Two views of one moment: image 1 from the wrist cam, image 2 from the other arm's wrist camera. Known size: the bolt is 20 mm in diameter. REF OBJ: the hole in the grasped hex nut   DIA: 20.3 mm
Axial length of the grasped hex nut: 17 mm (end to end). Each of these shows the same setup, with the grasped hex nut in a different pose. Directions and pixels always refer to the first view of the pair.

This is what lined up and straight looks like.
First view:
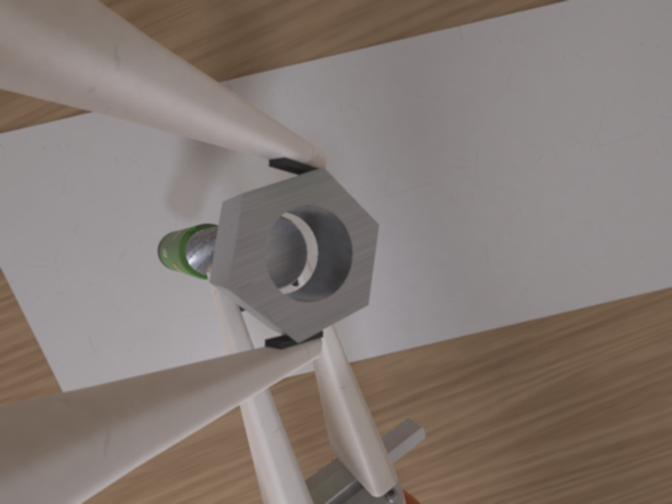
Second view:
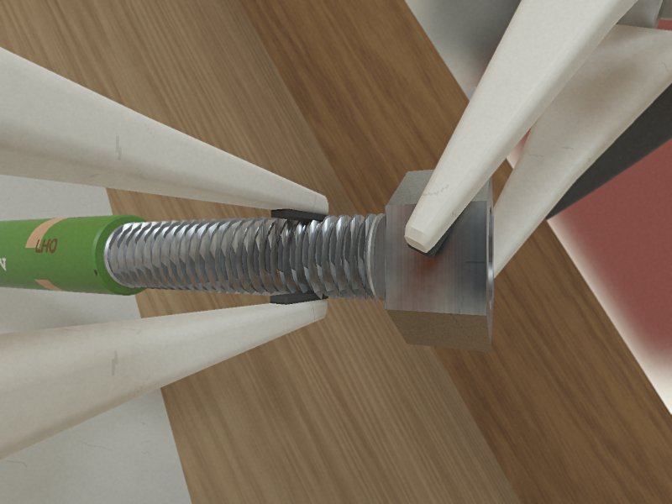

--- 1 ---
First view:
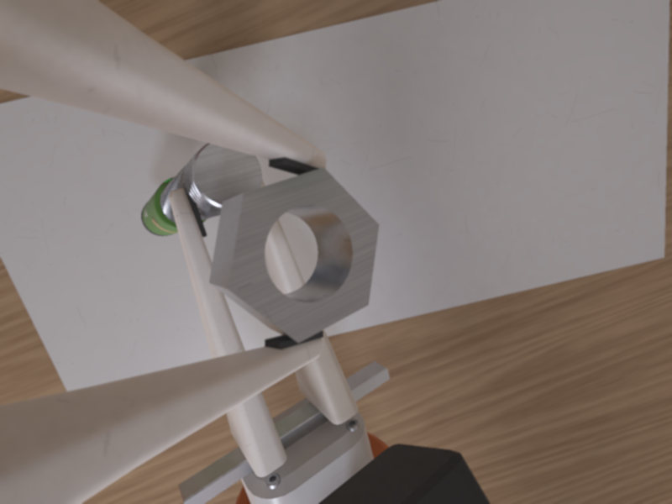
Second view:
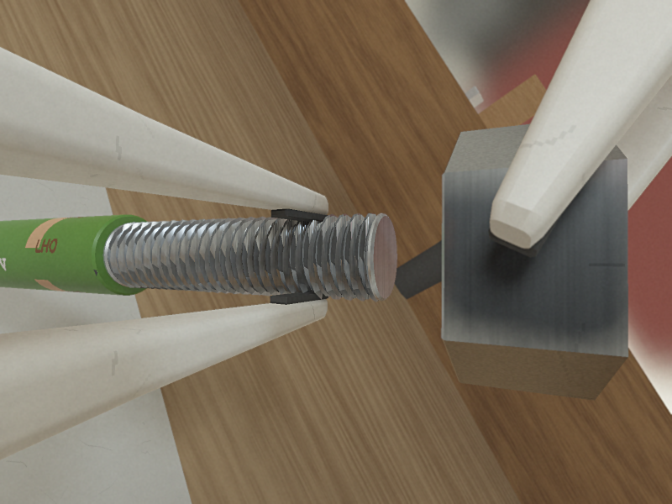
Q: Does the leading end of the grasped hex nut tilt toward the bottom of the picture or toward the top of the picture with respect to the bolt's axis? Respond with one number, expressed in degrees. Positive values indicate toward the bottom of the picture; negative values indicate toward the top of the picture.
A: 0
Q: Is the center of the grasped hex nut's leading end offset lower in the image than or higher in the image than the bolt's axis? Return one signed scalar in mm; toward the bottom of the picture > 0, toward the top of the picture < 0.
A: 23.1
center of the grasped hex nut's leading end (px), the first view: [281, 253]
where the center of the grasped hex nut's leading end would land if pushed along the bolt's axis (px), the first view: [257, 252]
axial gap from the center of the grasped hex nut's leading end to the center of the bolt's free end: 17.8 mm
